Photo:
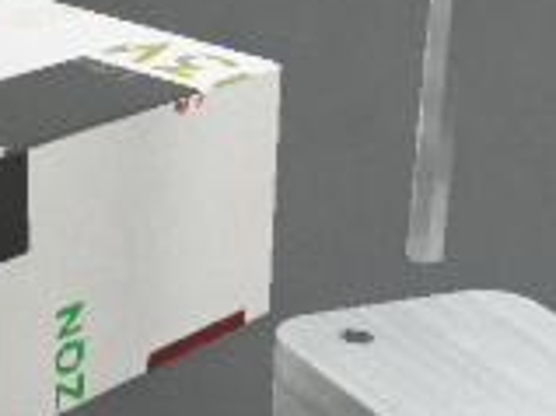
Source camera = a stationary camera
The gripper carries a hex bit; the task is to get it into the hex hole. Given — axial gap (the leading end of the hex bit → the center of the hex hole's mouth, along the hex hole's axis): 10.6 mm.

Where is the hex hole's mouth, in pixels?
x=356, y=336
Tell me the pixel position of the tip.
x=424, y=257
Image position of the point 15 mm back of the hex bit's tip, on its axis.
x=435, y=137
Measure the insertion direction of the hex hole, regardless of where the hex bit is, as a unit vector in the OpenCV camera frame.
[-0.13, 0.87, 0.48]
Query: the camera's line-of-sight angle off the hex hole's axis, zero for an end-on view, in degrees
67
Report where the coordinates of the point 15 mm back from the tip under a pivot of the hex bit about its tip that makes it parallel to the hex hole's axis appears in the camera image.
x=434, y=136
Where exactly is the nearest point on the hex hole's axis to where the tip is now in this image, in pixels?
x=362, y=254
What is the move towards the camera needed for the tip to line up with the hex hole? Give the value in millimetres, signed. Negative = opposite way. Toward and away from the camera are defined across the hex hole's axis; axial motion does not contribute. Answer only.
+1
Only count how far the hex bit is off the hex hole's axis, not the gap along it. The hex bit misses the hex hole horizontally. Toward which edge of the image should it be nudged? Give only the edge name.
left
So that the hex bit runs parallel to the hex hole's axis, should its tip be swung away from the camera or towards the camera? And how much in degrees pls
2 deg towards
